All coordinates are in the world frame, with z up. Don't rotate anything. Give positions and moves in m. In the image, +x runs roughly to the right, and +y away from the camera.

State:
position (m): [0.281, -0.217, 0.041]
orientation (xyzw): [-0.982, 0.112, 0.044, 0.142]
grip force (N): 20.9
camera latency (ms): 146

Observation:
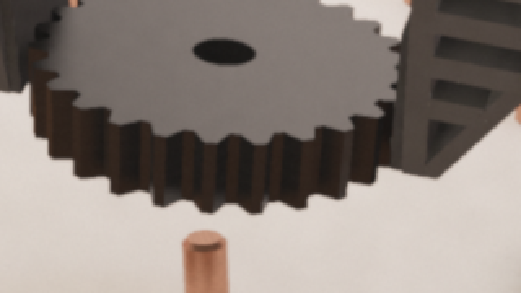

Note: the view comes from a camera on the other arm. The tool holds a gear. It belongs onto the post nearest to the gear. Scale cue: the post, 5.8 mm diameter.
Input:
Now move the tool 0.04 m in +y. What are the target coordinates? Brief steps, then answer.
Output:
Now at [0.281, -0.217, 0.041]
Move by [0.000, 0.040, 0.000]
x: 0.281 + 0.000 = 0.281
y: -0.217 + 0.040 = -0.177
z: 0.041 + 0.000 = 0.041
=> [0.281, -0.177, 0.041]
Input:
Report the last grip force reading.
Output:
20.9 N
